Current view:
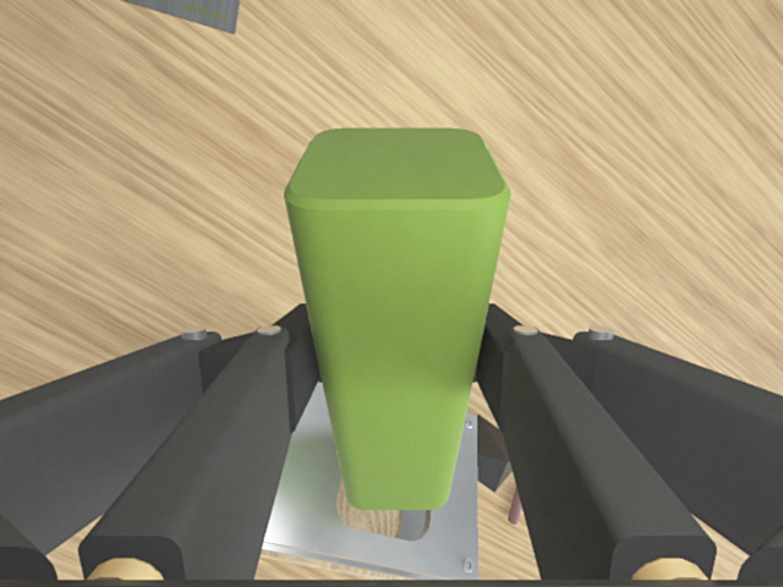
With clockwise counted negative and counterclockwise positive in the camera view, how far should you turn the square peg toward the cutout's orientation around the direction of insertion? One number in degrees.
-5.3°

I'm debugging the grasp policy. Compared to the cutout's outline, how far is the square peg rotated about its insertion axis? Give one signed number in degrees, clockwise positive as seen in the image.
-5.3°

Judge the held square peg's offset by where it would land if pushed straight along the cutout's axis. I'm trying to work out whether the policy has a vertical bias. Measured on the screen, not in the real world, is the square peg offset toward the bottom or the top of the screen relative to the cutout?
Top

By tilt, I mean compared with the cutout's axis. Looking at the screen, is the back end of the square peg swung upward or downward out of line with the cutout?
upward

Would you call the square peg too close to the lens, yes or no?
Yes

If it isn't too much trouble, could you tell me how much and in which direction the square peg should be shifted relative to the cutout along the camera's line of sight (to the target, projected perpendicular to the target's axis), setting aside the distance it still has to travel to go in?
3.3 mm away from the camera

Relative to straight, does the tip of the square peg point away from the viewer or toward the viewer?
away
